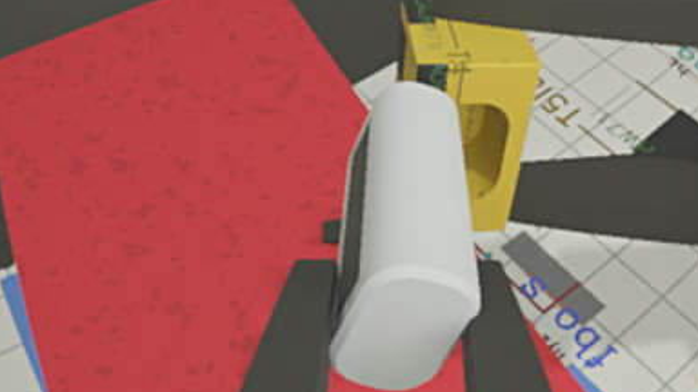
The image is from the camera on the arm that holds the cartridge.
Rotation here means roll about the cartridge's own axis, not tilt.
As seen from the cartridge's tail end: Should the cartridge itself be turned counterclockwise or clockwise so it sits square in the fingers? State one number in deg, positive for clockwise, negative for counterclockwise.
-21
